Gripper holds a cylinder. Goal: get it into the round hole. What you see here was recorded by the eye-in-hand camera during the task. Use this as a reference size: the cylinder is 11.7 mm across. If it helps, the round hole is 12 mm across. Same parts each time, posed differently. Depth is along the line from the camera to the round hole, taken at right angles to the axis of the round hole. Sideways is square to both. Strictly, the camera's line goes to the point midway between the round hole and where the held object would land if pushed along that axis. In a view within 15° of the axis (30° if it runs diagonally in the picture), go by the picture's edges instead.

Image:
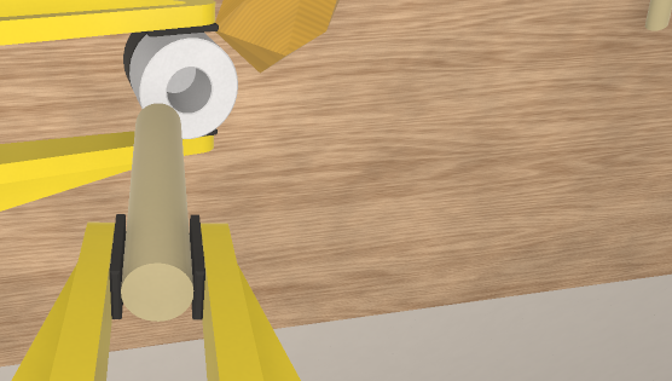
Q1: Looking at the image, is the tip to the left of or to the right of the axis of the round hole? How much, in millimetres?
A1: 11 mm left

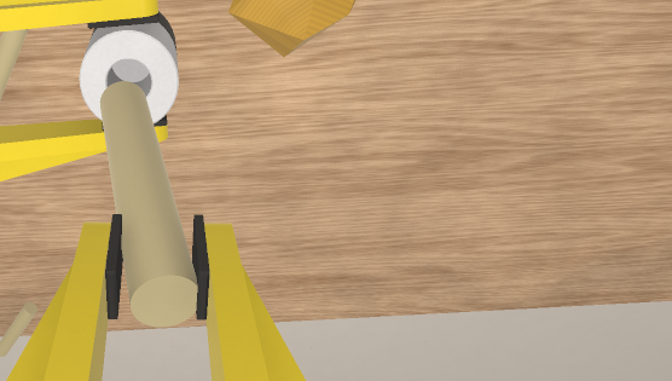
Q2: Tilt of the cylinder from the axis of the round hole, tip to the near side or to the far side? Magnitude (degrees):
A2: 5° to the near side
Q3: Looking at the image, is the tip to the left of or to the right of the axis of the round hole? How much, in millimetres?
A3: 1 mm left

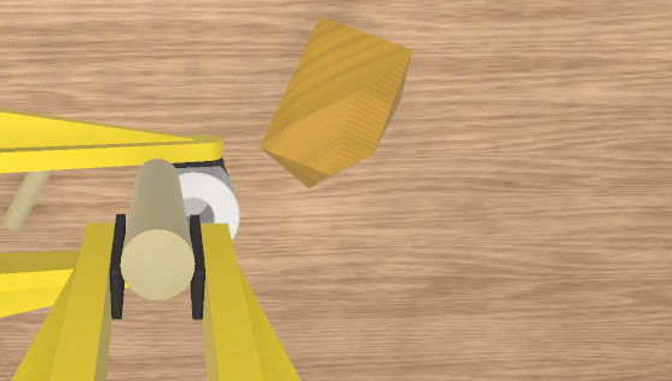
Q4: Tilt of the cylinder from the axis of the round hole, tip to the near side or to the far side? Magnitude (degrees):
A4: 6° to the far side
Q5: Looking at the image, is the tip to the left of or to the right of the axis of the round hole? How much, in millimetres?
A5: 9 mm left

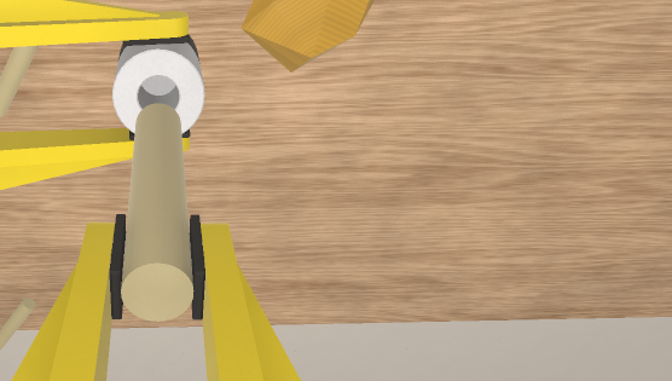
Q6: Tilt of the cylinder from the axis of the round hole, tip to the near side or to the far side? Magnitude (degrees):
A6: 0°
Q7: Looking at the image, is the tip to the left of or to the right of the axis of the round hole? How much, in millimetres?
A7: 0 mm

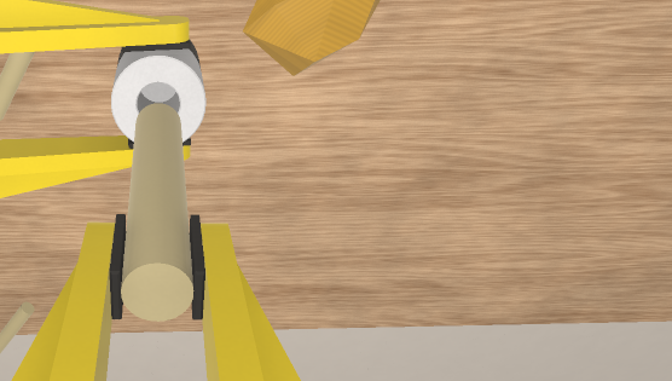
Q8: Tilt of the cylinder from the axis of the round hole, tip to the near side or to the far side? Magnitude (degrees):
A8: 0°
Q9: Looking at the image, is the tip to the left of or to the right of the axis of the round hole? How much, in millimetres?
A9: 0 mm

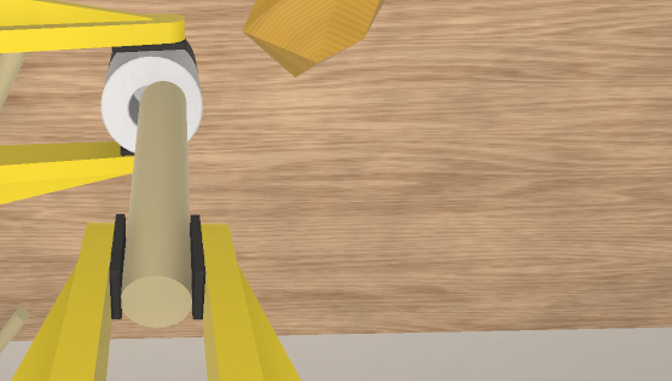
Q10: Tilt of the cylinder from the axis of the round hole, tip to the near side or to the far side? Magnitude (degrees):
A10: 6° to the near side
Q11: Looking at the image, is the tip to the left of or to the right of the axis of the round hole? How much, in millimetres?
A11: 3 mm right

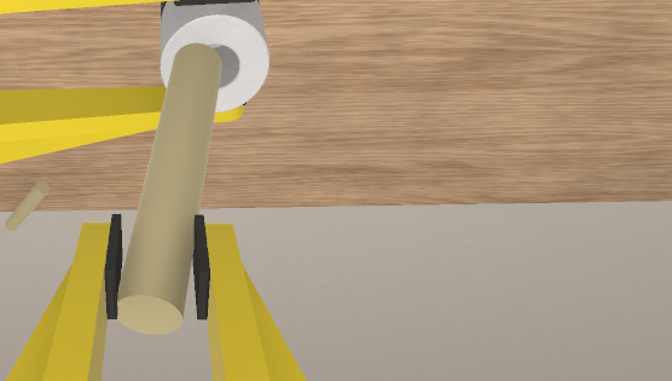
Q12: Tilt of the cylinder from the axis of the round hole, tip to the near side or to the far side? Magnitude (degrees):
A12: 1° to the near side
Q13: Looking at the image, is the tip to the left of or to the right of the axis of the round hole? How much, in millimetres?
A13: 4 mm left

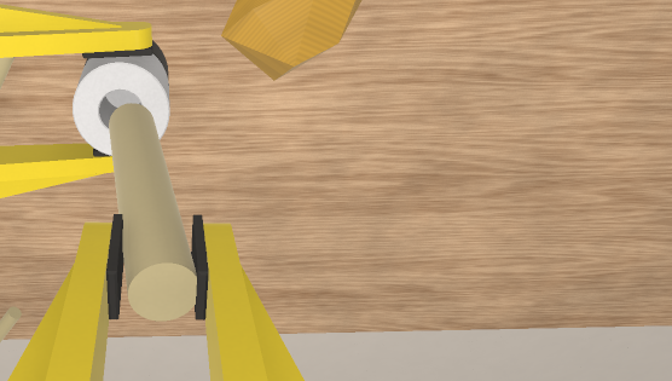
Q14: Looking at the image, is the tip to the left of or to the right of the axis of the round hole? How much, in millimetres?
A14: 3 mm right
